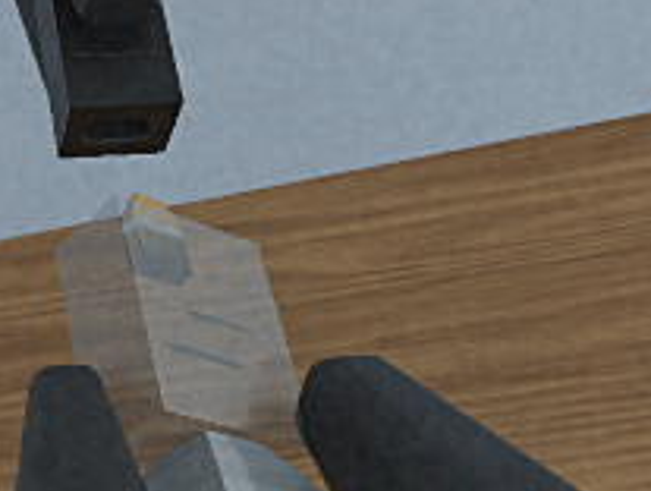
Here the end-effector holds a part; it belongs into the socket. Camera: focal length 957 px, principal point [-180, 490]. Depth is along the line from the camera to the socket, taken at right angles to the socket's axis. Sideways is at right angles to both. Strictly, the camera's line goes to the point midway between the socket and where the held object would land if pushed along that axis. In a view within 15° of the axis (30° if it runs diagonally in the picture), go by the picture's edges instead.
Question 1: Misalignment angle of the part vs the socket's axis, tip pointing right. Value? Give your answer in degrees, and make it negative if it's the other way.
-1.8

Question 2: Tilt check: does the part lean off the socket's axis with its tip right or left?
left

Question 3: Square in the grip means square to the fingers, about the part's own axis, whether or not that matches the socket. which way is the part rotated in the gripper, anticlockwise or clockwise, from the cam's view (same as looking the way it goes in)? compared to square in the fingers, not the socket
clockwise

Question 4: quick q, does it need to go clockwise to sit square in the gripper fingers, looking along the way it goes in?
no

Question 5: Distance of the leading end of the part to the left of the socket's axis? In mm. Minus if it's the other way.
-1.2

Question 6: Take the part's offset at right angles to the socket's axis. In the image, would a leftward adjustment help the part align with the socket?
Yes

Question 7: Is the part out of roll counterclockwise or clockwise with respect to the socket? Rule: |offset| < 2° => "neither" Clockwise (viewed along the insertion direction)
clockwise

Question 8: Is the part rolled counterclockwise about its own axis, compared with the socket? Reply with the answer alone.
no

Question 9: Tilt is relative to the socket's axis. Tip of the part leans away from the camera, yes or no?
Yes

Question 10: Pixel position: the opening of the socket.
[118, 131]

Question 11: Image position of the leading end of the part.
[145, 201]

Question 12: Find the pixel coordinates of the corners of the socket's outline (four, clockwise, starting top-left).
[88, 124], [154, 120], [148, 138], [83, 142]

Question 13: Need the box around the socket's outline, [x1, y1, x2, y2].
[83, 120, 154, 142]

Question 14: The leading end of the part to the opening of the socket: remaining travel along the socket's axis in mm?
9.0 mm

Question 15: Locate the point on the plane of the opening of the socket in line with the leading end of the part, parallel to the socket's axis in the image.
[131, 130]
